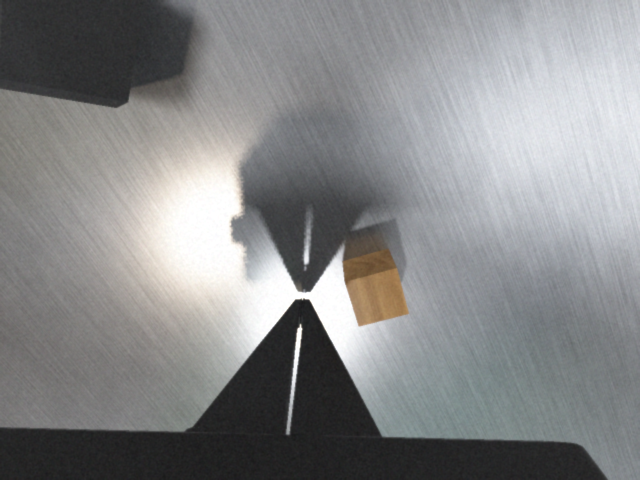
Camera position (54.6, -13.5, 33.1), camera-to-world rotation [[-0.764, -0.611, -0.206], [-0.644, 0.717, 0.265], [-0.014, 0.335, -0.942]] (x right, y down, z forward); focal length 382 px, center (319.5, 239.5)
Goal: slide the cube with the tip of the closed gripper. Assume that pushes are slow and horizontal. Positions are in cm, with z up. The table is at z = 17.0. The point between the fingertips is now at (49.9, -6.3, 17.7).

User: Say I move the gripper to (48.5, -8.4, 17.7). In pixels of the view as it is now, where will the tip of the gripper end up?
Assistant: (356, 288)

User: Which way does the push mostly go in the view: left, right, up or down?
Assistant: right

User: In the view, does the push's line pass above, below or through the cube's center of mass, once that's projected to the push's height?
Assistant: Through it

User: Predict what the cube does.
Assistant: It slides along with almost no turn.
